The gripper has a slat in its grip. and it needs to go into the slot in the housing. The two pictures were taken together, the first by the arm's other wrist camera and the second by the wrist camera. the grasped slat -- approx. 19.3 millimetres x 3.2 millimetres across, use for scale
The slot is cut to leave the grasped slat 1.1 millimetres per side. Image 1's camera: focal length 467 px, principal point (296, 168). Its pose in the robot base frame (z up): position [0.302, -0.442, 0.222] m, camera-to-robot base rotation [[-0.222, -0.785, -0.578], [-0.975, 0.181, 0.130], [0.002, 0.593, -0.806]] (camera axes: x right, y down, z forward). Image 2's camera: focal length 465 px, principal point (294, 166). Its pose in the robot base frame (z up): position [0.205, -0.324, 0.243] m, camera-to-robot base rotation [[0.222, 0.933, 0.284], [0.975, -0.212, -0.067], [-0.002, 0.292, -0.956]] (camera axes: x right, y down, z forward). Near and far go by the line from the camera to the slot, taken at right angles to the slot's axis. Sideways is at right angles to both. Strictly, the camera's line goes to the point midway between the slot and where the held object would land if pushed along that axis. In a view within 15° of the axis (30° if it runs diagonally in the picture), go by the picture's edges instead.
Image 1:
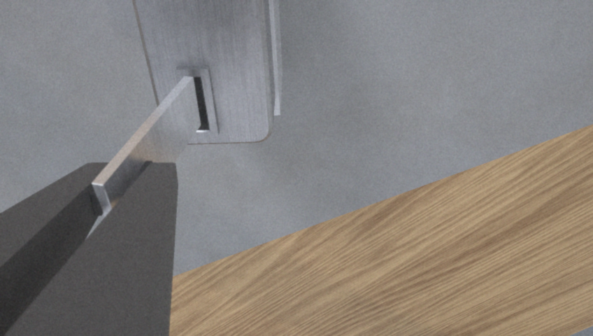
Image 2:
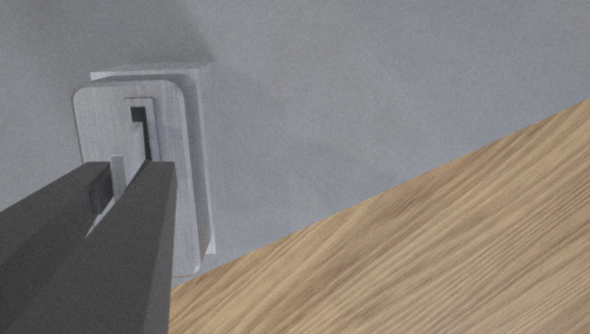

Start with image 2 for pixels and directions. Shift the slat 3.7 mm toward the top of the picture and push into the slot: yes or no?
No. Tilt the slat's back end 13° to the left and 3° toward the bottom of the picture, pivoting on its tip. Then make that move, and slide it straight in.
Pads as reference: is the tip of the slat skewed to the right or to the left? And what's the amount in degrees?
Left, 13°
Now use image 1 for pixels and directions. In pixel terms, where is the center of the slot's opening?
(197, 105)
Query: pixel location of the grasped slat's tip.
(193, 101)
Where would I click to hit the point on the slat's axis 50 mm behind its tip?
(120, 196)
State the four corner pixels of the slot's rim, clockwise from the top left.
(184, 78), (200, 77), (209, 130), (194, 131)
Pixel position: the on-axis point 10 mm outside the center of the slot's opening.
(192, 119)
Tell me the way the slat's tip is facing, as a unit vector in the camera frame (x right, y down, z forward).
[0.22, -0.62, 0.76]
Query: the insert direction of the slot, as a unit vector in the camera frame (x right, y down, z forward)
[0.00, -0.59, 0.81]
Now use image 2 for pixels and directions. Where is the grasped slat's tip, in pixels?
(140, 147)
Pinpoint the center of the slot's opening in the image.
(140, 135)
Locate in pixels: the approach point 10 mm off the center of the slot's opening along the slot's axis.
(131, 142)
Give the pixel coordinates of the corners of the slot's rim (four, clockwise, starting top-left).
(129, 107), (144, 106), (151, 163), (137, 163)
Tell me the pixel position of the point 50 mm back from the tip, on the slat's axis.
(123, 185)
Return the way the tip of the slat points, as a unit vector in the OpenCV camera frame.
[-0.22, -0.24, 0.95]
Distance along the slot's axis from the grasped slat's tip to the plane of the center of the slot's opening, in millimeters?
3.6 mm
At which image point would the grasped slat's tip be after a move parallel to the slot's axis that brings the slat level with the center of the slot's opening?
(143, 145)
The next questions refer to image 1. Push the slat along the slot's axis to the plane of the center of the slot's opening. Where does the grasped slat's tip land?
(194, 96)
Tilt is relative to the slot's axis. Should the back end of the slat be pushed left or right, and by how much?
Right, 11°
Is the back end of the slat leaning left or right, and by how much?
Left, 11°
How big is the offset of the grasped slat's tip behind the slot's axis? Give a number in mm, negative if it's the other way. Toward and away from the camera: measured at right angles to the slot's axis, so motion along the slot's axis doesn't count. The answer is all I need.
-3.2
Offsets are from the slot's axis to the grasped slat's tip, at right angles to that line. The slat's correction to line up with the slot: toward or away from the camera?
Away
